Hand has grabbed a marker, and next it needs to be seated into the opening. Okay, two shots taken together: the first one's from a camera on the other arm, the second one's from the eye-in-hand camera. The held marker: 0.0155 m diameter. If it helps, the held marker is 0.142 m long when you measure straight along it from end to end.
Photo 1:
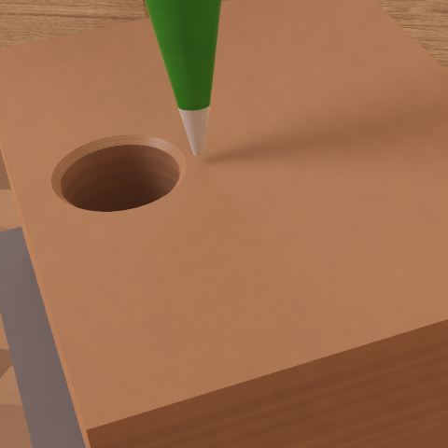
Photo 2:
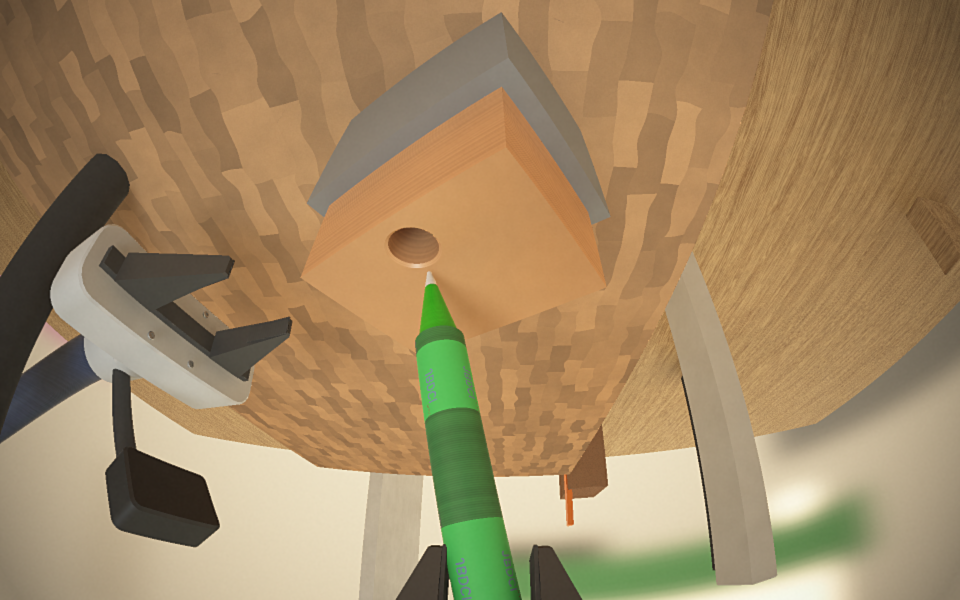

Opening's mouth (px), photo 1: x=119, y=171
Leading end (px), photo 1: x=198, y=153
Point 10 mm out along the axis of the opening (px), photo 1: x=108, y=112
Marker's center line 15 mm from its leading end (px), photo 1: x=189, y=53
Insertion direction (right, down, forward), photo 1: [0.05, 0.77, 0.64]
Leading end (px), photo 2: x=429, y=272
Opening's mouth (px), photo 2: x=413, y=248
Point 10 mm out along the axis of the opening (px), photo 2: x=409, y=270
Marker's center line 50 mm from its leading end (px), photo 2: x=449, y=398
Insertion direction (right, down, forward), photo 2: [0.02, -0.80, 0.61]
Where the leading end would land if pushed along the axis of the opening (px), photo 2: x=429, y=270
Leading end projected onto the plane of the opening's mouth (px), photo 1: x=199, y=161
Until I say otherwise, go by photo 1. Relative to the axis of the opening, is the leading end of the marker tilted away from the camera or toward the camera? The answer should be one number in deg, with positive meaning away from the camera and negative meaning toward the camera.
-12
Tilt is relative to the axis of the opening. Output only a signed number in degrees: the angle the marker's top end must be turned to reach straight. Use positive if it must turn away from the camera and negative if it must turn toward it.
-12
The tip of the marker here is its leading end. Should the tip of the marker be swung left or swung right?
It should be swung right.
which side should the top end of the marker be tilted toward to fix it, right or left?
left
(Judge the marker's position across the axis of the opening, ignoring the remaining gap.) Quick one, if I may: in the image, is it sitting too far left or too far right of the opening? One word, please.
right
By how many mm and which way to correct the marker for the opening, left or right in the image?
12 mm left
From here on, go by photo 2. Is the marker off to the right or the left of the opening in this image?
The right
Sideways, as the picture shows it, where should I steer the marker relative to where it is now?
Further left
